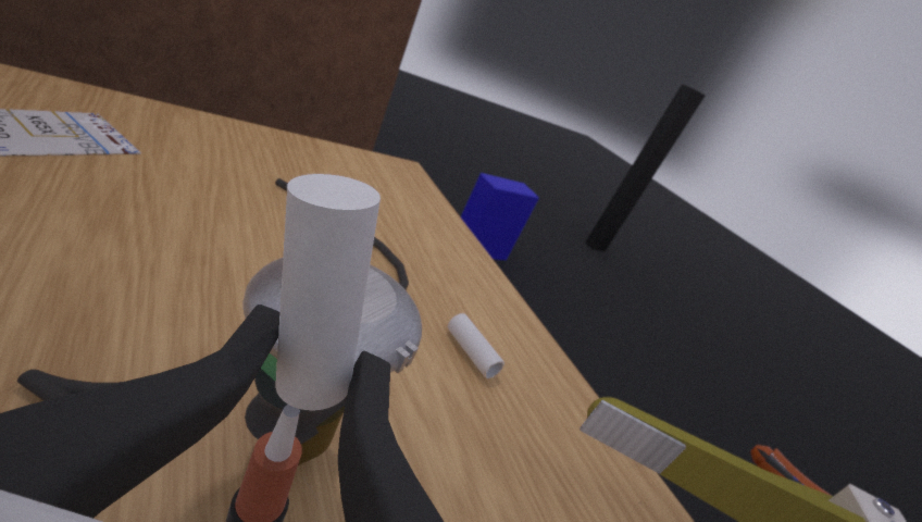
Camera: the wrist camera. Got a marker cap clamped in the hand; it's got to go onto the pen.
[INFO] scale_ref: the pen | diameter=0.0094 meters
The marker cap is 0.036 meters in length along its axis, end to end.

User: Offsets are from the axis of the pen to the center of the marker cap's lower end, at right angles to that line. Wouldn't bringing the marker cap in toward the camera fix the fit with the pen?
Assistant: Yes
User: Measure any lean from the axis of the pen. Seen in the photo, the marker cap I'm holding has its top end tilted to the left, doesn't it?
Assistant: Yes
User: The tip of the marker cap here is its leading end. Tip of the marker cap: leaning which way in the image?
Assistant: Right
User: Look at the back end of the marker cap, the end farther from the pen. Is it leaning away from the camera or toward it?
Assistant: Away
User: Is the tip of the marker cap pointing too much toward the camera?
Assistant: Yes
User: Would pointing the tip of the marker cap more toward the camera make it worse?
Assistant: Yes
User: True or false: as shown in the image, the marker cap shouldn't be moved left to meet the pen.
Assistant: False
